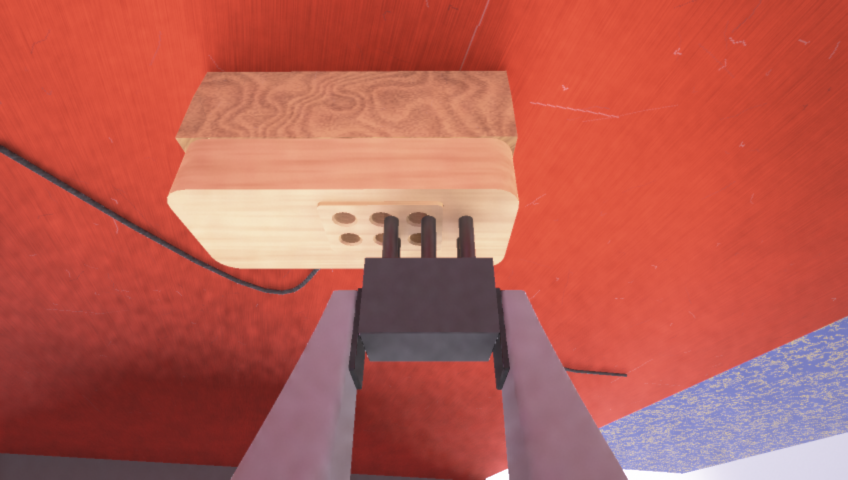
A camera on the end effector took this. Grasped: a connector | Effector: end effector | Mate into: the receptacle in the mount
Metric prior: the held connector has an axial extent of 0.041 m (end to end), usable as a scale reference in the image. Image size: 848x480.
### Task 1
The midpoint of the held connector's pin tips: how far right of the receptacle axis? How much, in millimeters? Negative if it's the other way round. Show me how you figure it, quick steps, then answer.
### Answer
Leading end at [428, 230], receptacle at [383, 230]
Gap along the axis ≈ 0.2 mm
Pushed straight in, it lands at [428, 229]
Its miss has a component of 45.3 px right
Scale that way ≈ 2.98 px/mm
Offset = 45.3 / 2.98 = 15.2 mm
Answer: 15.2

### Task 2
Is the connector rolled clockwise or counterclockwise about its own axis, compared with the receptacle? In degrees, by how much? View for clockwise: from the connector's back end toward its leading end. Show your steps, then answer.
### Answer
Across its leading end, its midline runs from [388, 230] to [469, 230]
Matched to the receptacle, that would run from [388, 230] to [469, 230]
So it's rolled about 0°
Answer: 0 degrees

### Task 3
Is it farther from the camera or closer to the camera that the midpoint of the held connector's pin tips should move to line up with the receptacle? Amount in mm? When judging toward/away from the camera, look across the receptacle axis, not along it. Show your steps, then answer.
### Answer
Leading end at [428, 230], receptacle at [383, 230]
Gap along the axis ≈ 0.2 mm
Pushed straight in, it lands at [428, 229]
Its miss has a component of 1.8 px closer to the camera
Scale that way ≈ 1.66 px/mm
Offset = 1.8 / 1.66 = 1.1 mm
Answer: farther, 1.1 mm
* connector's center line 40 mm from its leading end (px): [429, 346]
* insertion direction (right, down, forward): [0.00, -0.84, 0.54]
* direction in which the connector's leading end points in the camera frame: [0.00, -0.84, 0.53]
